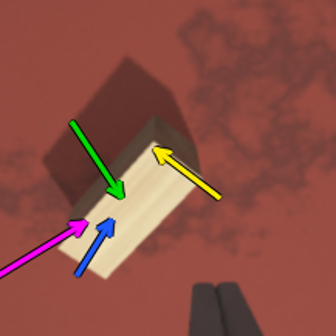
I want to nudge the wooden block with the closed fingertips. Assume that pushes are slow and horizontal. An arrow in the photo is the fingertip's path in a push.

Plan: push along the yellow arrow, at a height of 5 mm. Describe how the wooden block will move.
It slides, and turns counterclockwise by about 40° (seen from above).
